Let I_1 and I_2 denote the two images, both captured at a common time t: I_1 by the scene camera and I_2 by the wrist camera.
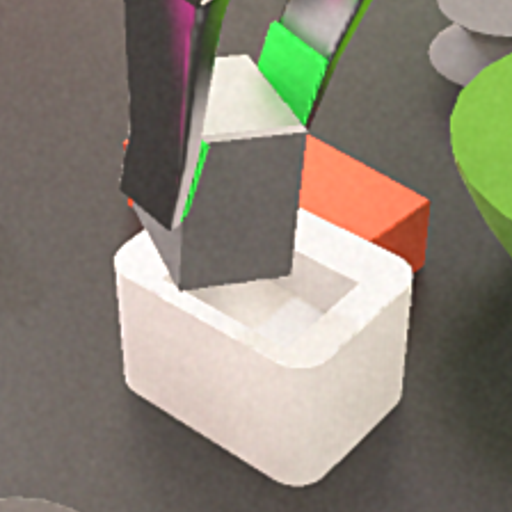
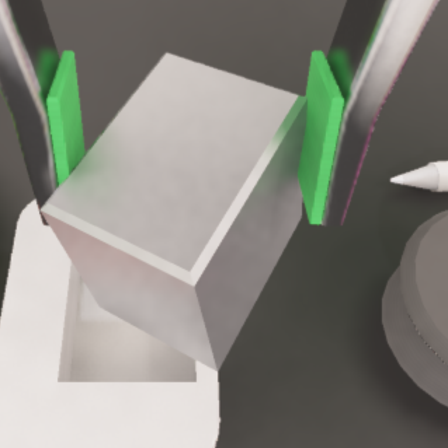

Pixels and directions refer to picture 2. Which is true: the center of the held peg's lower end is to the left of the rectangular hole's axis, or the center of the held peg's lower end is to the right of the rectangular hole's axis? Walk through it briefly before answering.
Bottom at [203, 263], rectangular hole at [130, 296]
Gap along the axis ≈ 22.8 mm
Pushed straight in, it lands at [200, 305]
Its miss has a component of 68.7 px to the right
Scale that way ≈ 4.01 px/mm
Offset = 68.7 / 4.01 = 17.1 mm
=> Right
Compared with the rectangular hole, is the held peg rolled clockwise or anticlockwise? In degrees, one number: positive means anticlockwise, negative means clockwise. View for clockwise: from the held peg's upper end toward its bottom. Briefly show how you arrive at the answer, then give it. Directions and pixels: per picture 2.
Across its bottom, its midline runs from [153, 239] to [257, 289]
Matched to the rectangular hole, that would run from [144, 267] to [263, 259]
So it's rolled about 31° clockwise
=> -31
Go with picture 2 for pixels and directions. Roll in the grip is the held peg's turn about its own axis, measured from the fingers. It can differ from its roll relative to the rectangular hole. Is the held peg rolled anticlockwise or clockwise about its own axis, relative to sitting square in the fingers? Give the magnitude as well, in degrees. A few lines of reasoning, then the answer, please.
Across its bottom, its midline runs from [153, 239] to [257, 289]
Square in the fingers, that would run from [144, 267] to [263, 259]
So it's rolled about 31° clockwise
=> 31° clockwise
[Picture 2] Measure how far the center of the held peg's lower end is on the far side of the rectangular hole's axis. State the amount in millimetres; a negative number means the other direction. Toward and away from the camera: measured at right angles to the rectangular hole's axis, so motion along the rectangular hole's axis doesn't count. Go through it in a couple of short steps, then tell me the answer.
Picture 2: bottom at [203, 263], rectangular hole at [130, 296]
Picture 1: bottom at [209, 243], rectangular hole at [260, 280]
Let g be the gap along the axis, d the offset away from picture 2's camera, and s the offset to the right in picture 2
s ≈ 17.2 mm
In picture 2 it looks 4.4 mm out along the axis: 0.41 g + 0.9 d - 0.12 s = 4.4
In picture 1 it looks 9.3 mm out along the axis: 0.75 g - 0.39 d - 0.53 s = 9.3
Solving: g = 22.9 mm, d = -3.2 mm
=> -3.2
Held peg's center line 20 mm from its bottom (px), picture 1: [214, 174]
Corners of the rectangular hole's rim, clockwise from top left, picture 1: [161, 278], [237, 220], [360, 283], [285, 348]
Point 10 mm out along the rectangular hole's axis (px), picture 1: [260, 252]
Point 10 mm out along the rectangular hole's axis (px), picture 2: [128, 279]
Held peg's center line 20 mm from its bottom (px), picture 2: [192, 216]
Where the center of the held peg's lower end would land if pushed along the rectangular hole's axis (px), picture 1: [211, 311]
